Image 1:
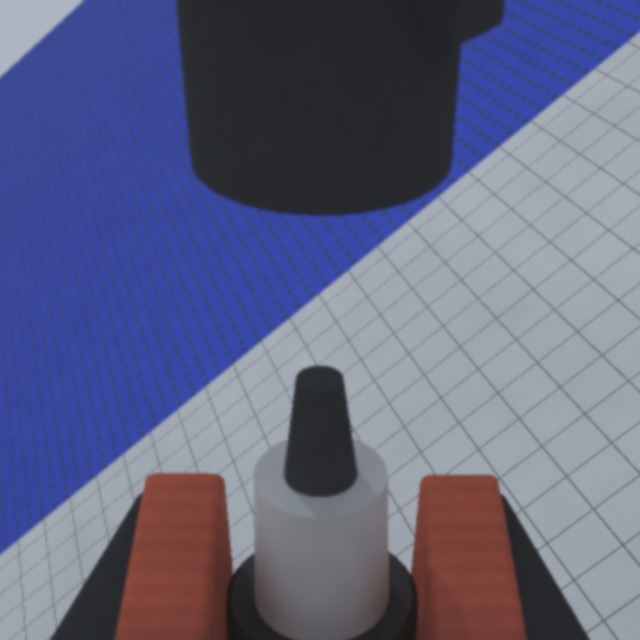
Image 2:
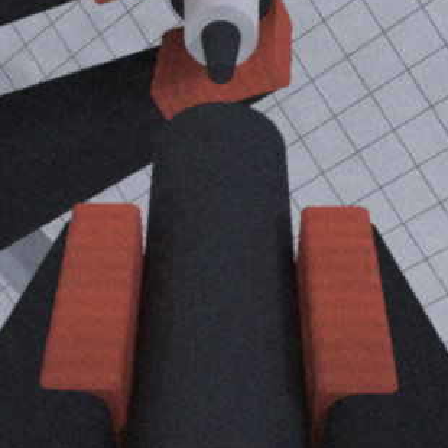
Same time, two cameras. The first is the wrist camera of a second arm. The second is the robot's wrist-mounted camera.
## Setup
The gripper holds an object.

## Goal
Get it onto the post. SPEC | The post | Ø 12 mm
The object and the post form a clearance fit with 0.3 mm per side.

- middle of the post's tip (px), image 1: [319, 378]
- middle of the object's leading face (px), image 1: [321, 162]
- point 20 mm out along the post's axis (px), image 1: [316, 105]
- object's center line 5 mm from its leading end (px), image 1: [321, 81]
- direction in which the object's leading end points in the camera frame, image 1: [-0.01, 0.77, 0.64]
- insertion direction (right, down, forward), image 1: [-0.01, 0.77, 0.64]
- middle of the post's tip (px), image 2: [220, 74]
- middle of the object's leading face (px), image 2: [219, 152]
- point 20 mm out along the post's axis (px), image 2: [219, 169]
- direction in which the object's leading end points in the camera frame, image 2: [0.00, -0.69, 0.72]
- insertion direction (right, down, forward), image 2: [0.01, -0.69, 0.72]
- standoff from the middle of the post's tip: 16 mm
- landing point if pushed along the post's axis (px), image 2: [220, 75]
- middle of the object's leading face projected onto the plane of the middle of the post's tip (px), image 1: [323, 379]
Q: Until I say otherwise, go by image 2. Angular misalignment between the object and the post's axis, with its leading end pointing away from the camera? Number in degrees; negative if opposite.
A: 0
